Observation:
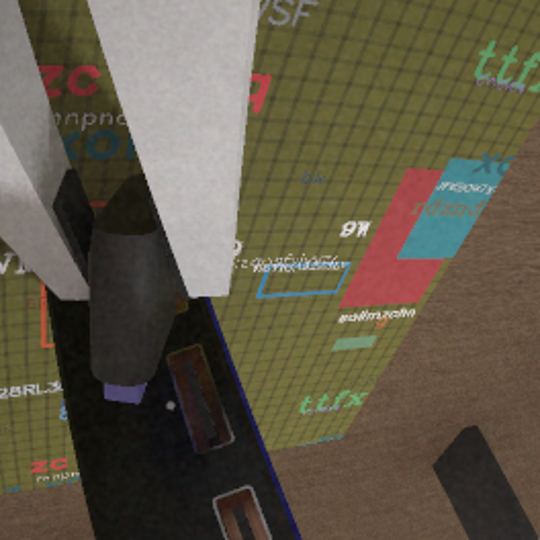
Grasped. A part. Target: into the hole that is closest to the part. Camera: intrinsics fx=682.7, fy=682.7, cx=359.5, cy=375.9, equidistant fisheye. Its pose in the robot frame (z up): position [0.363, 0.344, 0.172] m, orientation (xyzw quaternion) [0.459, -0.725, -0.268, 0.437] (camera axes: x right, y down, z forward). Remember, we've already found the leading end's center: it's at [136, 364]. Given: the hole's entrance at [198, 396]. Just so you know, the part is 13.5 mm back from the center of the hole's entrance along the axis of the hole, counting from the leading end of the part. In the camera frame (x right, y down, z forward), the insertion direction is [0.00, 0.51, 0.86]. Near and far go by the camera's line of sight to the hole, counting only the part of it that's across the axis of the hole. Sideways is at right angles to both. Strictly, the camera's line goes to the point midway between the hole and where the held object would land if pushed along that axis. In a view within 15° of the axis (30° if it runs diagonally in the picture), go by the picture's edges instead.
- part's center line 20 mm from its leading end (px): [137, 285]
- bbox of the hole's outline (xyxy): [168, 345, 232, 452]
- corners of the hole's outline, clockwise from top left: [168, 356], [199, 345], [232, 440], [198, 452]
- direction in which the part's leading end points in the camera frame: [-0.19, 0.80, 0.56]
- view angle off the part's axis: 54.4°
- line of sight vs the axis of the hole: 32.0°
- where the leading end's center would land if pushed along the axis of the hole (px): [151, 394]

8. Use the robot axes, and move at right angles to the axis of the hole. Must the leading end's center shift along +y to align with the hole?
no

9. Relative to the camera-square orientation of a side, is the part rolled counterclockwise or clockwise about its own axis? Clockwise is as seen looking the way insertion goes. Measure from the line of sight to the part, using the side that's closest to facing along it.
clockwise

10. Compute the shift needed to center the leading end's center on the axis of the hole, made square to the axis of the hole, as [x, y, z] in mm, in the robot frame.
[-2.2, -10.3, 5.0]

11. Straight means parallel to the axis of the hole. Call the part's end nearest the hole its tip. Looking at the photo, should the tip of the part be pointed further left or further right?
It should be pointed further right.

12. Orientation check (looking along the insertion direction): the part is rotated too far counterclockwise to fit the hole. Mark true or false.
False

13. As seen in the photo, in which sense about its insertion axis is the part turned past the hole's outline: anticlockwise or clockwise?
clockwise

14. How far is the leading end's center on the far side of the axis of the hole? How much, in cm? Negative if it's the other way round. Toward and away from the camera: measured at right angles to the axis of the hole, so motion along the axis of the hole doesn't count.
0.62

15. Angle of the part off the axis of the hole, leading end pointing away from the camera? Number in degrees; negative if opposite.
-15.6

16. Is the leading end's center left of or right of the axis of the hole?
left

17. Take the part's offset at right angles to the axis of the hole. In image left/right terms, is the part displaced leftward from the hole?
Yes

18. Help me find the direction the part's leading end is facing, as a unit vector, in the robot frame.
[-0.81, 0.52, 0.29]
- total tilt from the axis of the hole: 26.3°
